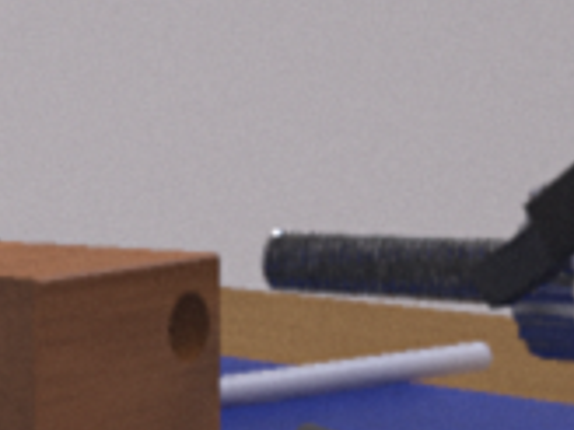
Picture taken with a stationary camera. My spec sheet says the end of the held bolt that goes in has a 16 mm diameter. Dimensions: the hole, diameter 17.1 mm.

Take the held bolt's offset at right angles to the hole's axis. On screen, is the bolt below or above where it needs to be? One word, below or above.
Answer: above
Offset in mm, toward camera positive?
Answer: -29.3 mm
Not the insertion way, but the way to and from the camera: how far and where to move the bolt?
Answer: 29.3 mm closer to the camera
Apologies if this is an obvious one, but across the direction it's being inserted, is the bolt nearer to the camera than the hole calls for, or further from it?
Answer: further
